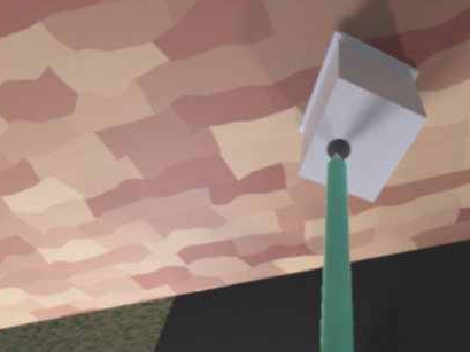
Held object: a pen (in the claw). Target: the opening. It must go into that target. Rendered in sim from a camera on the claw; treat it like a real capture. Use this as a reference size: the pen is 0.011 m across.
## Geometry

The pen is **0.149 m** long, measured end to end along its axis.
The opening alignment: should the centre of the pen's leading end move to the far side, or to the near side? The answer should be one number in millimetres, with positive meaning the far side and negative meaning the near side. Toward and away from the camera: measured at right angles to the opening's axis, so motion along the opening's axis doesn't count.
-0.8

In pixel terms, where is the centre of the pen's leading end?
[336, 153]

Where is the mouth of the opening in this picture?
[338, 150]

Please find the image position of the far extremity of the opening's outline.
[338, 160]

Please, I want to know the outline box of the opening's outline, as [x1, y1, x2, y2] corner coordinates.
[326, 138, 351, 160]

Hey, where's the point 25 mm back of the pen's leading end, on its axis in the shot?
[336, 179]

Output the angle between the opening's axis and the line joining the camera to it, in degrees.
30.5

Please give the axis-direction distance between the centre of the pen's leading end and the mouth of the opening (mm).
2.1

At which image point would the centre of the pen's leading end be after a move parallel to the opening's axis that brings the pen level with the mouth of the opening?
[336, 151]
